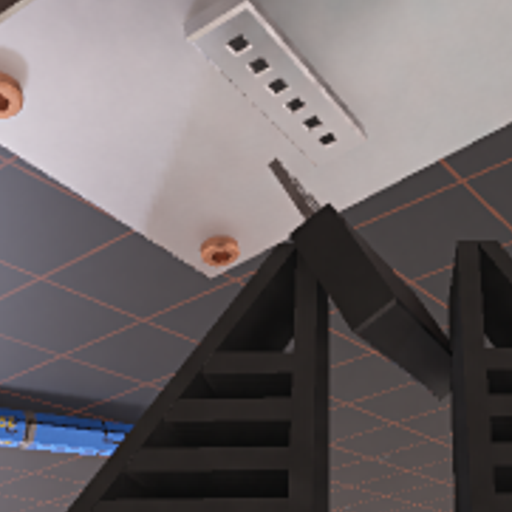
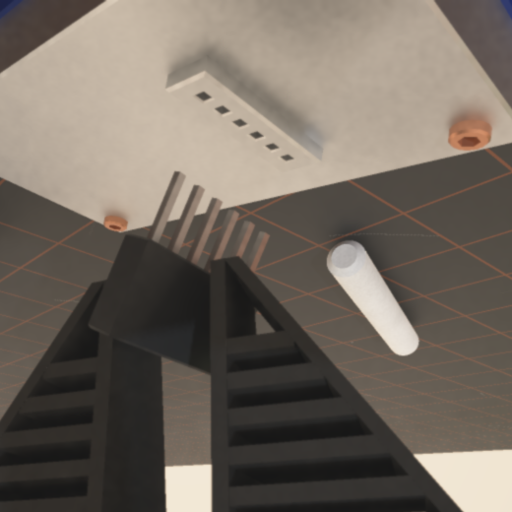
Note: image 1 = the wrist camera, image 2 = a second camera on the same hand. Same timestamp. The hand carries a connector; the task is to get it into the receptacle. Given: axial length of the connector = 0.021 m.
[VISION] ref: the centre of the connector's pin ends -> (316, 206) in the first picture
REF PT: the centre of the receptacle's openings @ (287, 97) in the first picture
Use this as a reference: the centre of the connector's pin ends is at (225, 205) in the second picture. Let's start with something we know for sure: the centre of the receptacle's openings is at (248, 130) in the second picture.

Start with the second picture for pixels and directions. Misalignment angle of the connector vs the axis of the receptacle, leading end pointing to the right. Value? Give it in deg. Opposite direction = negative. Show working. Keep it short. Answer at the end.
Leading end at (225, 205)
20 mm back along its center line: (165, 350)
If it were straight, that would be at (200, 358)
The difference has a component of 37.5 px to the left
At about 7.99 px/mm, that's 37.5 / 7.99 = 4.7 mm
Its tail end leans asin(4.7 / 20) = 14° that way, so its leading end points to the right
Answer: 14
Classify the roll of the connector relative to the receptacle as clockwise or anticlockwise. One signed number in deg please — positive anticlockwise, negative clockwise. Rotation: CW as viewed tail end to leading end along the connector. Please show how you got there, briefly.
Across its leading end, its midline runs from (177, 171) to (266, 234)
Matched to the receptacle, that would run from (174, 171) to (269, 235)
So it's rolled about 3° clockwise
Answer: -3
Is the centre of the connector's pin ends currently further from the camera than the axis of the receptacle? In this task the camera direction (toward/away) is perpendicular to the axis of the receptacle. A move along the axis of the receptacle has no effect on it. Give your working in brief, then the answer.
The second picture: leading end at (225, 205), receptacle at (248, 130)
The first picture: leading end at (316, 206), receptacle at (287, 97)
Let g be the gap along the axis, d the offset away from the second picture's camera, and s the offset to the right in the second picture
s ≈ -1.3 mm
In the second picture it looks 9.3 mm out along the axis: 0.87 g + 0.49 d = 9.3
In the first picture it looks 10.9 mm out along the axis: 0.72 g - 0.63 d - 0.28 s = 10.9
Solving: g = 12.2 mm, d = -2.7 mm
Answer: no
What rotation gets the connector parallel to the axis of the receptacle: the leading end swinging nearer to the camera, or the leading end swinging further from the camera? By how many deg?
further, 9 degrees
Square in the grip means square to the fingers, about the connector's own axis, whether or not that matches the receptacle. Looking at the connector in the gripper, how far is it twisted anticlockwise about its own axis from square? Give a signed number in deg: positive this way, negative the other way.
24
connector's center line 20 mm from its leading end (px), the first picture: (417, 350)
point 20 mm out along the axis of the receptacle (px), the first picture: (327, 252)
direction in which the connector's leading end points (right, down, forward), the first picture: [-0.50, -0.74, 0.45]
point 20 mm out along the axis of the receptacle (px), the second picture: (225, 271)
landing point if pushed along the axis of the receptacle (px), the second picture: (240, 118)
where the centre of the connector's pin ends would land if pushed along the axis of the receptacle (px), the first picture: (292, 116)
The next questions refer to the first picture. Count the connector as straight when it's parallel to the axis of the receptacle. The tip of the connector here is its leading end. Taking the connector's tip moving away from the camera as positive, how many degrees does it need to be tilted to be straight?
-3°
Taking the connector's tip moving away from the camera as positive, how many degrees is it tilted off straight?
3°
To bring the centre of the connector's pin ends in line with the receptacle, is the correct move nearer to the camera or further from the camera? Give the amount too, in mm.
nearer, 3.0 mm
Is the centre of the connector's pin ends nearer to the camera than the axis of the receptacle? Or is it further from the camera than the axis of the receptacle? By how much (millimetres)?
further, 3.0 mm
